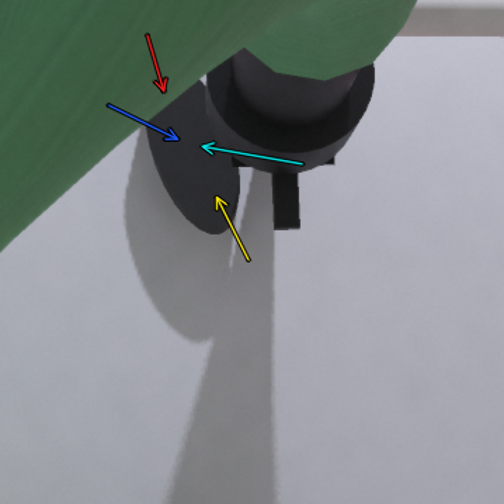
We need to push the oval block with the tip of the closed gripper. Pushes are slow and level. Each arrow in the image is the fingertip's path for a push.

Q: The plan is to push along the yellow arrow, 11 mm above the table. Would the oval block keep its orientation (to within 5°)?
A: Yes
